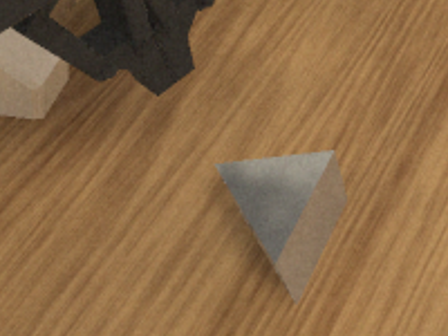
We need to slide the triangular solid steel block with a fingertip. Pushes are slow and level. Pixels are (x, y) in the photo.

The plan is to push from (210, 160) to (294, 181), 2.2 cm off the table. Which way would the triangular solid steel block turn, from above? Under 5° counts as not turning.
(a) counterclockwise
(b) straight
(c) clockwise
c
